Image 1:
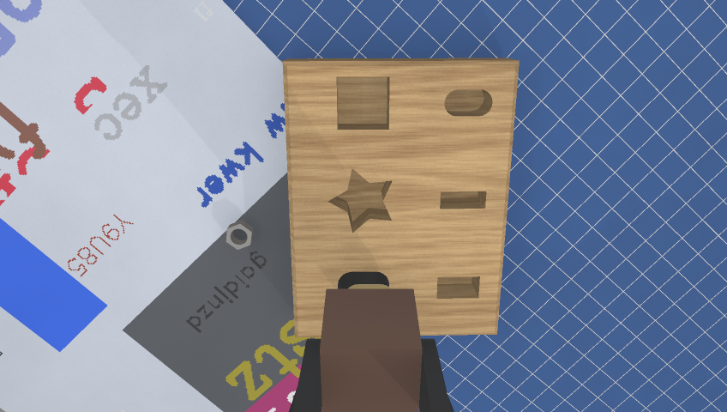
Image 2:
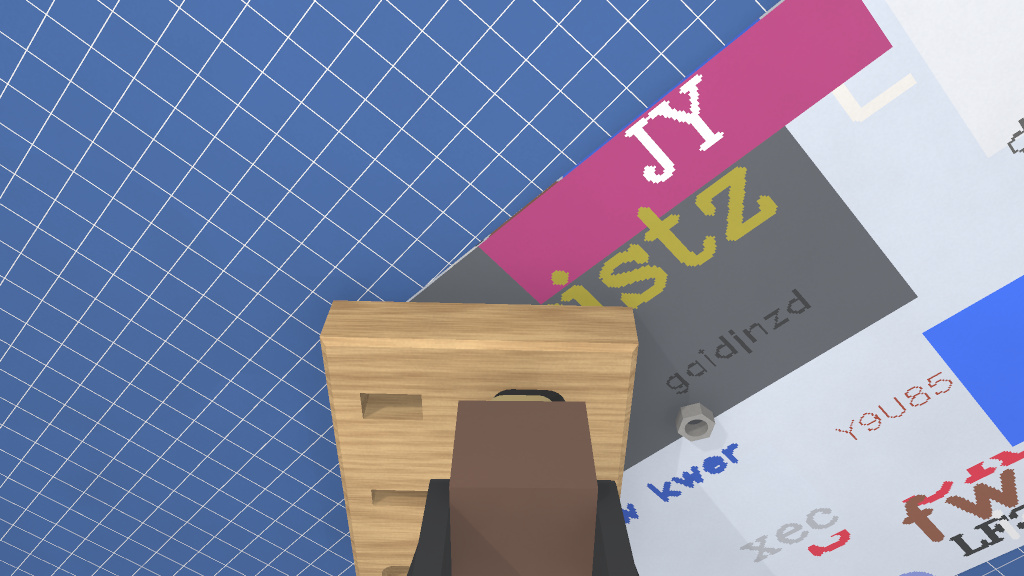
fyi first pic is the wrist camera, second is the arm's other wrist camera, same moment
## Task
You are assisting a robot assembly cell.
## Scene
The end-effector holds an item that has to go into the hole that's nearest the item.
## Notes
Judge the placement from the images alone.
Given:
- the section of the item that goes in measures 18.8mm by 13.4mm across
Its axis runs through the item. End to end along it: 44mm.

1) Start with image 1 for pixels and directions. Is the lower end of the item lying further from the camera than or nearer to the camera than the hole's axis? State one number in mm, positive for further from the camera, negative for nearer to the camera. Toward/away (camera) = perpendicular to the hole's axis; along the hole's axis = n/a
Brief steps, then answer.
Image 1: leading end at (369, 298), hole at (363, 288)
Image 2: leading end at (520, 415), hole at (528, 410)
Let g be the gap along the axis, d the offset away from image 1's camera, and s the offset to the right in image 1
s ≈ 2.0 mm
In image 1 it looks 3.7 mm out along the axis: 0.44 g + 0.9 d - 0.01 s = 3.7
In image 2 it looks 1.5 mm out along the axis: 0.67 g - 0.74 d + 0.04 s = 1.5
Solving: g = 4.3 mm, d = 2.0 mm
=> 2.0

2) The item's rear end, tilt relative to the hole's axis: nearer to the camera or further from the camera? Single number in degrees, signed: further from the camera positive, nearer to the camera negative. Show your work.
If it were straight, the item would be seen about 27° from end-on
It's seen about 35° from end-on
Its rear end leans 35 - 27 = 8° further from the camera, so its leading end points nearer to the camera
=> 8

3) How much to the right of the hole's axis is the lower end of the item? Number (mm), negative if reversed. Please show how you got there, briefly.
Leading end at (369, 298), hole at (363, 288)
Gap along the axis ≈ 4.3 mm
Pushed straight in, it lands at (369, 293)
Its miss has a component of 5.1 px to the right
Scale that way ≈ 2.61 px/mm
Offset = 5.1 / 2.61 = 2.0 mm
=> 2.0
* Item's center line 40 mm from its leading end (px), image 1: (370, 373)
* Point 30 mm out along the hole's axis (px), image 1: (365, 329)
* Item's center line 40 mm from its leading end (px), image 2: (522, 522)
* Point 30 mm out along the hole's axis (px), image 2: (527, 496)
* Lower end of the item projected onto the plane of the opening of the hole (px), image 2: (520, 404)
